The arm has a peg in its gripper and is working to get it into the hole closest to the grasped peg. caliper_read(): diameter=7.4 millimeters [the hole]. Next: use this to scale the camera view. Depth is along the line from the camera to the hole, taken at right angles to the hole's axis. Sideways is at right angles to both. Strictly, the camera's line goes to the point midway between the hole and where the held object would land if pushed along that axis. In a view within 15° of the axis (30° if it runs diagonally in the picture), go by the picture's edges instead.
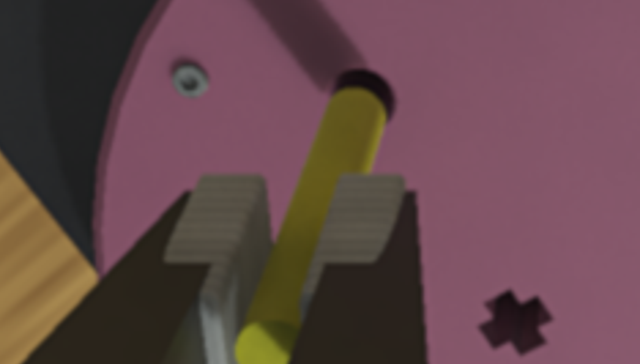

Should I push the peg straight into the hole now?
Yes. It's lined up and straight, so push it straight in.
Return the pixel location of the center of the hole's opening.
[360, 99]
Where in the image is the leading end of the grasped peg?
[355, 116]
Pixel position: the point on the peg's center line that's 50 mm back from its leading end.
[278, 341]
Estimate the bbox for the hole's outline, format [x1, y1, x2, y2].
[328, 69, 392, 128]
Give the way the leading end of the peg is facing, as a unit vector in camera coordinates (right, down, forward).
[0.00, -0.45, 0.90]
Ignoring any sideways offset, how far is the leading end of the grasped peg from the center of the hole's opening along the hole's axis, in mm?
4.9 mm
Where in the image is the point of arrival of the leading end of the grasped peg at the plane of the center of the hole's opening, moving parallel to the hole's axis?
[361, 99]
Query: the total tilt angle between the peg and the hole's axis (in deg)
0°
